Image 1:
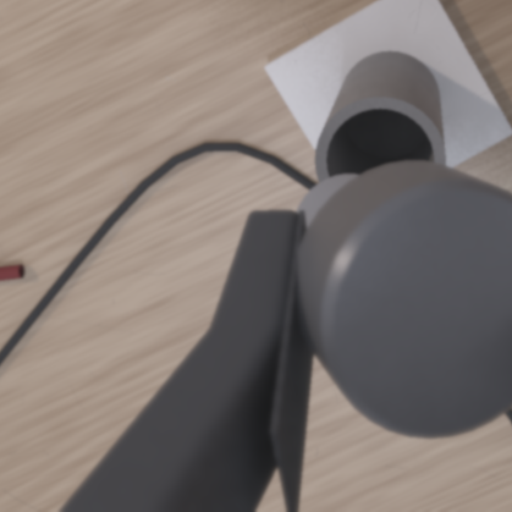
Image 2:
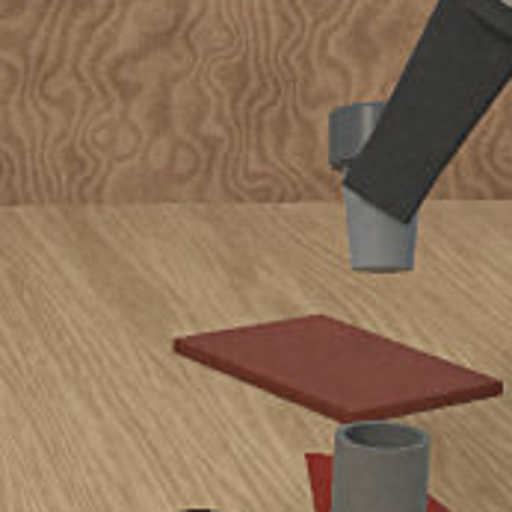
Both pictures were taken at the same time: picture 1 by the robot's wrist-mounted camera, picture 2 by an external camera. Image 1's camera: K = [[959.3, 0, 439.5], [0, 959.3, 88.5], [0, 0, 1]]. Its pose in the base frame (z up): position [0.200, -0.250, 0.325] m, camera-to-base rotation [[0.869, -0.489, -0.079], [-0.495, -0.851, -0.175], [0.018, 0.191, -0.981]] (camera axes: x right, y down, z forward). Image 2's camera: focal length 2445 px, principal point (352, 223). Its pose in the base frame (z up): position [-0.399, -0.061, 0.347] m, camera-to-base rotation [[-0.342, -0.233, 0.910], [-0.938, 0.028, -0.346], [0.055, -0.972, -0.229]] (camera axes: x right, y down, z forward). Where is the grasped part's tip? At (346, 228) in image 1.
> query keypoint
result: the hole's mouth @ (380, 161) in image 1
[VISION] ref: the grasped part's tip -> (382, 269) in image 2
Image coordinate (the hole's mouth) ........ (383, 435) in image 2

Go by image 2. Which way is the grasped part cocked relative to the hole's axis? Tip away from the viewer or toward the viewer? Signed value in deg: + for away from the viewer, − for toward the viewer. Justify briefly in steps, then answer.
If it were straight, the grasped part would be seen about 76° from end-on
It's seen about 96° from end-on
Its back end leans 96 - 76 = 20° away from the viewer, so its tip points toward the viewer
Answer: -20

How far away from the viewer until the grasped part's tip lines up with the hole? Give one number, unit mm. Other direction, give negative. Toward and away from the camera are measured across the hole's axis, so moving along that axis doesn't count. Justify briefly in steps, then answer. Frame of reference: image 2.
Image 2: tip at (382, 269), hole at (383, 435)
Image 1: tip at (346, 228), hole at (380, 161)
Let g be the gap along the axis, d the offset away from image 2's camera, and s the offset to the right in image 2
s ≈ -2.8 mm
In image 2 it looks 42.6 mm out along the axis: 0.95 g + 0.31 d = 42.6
In image 1 it looks -3.3 mm across the axis (right is positive): 0.95 d + 0.3 s = -3.3
Solving: g = 45.7 mm, d = -2.6 mm
Answer: 2.6

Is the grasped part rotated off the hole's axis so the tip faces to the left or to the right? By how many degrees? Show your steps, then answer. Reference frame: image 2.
Tip at (382, 269)
30 mm back along its center line: (382, 155)
If it were straight, that would be at (389, 156)
The difference has a component of 6.6 px to the left
At about 3.9 px/mm, that's 6.6 / 3.9 = 1.7 mm
Its back end leans asin(1.7 / 30) = 3° that way, so its tip points to the right
Answer: 3 degrees right
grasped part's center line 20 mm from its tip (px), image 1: (389, 262)
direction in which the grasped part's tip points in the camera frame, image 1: [-0.36, -0.07, 0.93]
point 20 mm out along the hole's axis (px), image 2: (387, 363)
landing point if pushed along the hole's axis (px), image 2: (372, 438)
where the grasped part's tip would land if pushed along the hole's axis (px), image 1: (364, 148)

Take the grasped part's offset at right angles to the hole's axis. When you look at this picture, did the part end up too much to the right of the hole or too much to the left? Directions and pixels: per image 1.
left

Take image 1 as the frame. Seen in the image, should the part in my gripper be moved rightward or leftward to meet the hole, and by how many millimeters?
Rightward, 3.4 mm

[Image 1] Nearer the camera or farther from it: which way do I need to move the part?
Farther from it.

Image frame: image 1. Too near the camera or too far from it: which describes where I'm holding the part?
Too near the camera.
